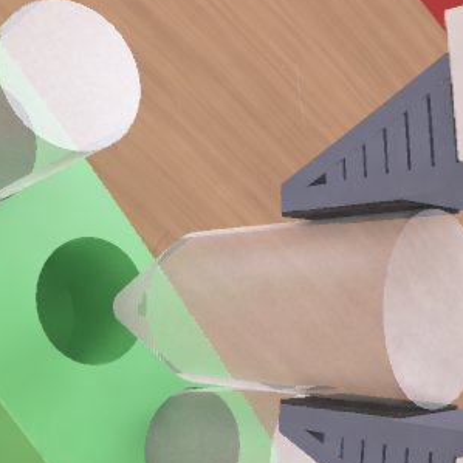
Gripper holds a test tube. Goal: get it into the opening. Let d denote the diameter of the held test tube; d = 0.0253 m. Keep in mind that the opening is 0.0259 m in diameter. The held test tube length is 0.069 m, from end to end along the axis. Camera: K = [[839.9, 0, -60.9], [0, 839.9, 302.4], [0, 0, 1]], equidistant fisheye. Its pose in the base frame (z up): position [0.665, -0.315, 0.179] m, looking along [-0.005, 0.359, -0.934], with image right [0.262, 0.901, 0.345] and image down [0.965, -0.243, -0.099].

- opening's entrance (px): (93, 300)
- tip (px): (126, 306)
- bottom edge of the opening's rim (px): (104, 364)
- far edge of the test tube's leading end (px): (139, 304)
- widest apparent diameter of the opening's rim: 129 px
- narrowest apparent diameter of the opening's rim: 109 px
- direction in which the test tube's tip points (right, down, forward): [-0.40, 0.00, 0.92]
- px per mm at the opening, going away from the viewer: 4.3
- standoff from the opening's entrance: 10.6 mm
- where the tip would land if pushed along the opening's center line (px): (98, 311)
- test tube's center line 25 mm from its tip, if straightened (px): (208, 292)

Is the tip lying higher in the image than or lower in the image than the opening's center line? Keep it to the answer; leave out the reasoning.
lower

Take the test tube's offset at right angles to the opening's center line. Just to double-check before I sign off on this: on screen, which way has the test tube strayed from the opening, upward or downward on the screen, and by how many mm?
Downward, 2.4 mm

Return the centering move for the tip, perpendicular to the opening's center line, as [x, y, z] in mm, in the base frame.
[-2.4, -0.4, 0.0]

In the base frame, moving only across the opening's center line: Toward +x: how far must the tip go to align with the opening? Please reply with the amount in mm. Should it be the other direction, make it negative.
-2.4

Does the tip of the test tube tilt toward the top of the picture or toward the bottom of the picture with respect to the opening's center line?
up

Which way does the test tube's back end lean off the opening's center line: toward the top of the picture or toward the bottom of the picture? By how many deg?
6° down

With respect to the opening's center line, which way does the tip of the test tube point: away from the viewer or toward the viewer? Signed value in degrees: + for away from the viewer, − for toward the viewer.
-2

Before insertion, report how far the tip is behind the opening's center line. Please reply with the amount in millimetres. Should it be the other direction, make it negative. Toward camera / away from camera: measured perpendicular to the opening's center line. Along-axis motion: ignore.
0.6

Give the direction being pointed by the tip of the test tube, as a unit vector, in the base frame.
[-0.11, -0.03, -0.99]

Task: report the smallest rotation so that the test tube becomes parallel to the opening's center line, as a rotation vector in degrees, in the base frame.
[2, -6, 0]
